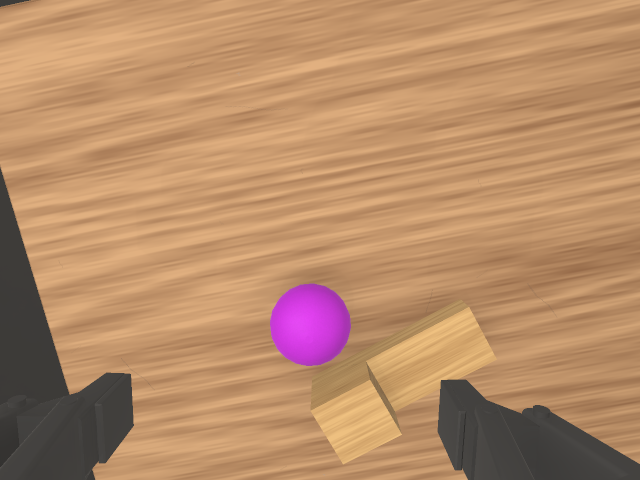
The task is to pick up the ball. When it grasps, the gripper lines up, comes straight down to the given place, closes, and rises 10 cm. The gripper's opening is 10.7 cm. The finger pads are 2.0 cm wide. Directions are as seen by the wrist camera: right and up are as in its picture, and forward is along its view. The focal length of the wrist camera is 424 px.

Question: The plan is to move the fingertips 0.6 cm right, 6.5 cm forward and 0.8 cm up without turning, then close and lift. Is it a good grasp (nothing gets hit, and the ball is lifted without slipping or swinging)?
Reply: No.
